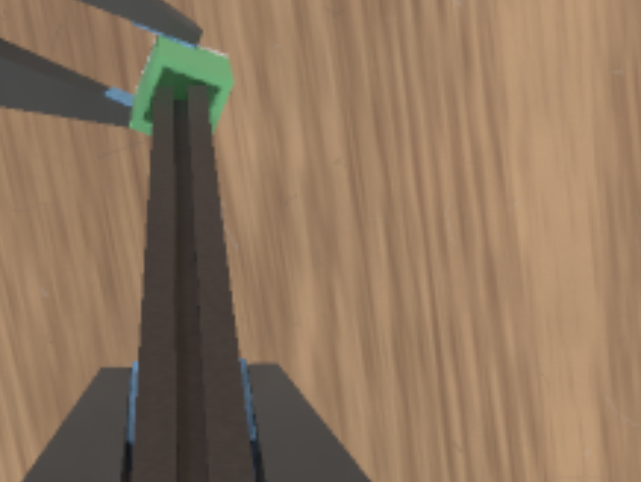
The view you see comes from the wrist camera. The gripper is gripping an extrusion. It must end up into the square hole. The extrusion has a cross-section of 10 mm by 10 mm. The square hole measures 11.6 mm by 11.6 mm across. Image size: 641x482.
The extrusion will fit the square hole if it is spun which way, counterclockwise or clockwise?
clockwise
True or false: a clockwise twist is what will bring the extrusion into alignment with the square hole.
True
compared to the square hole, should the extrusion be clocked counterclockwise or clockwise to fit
clockwise
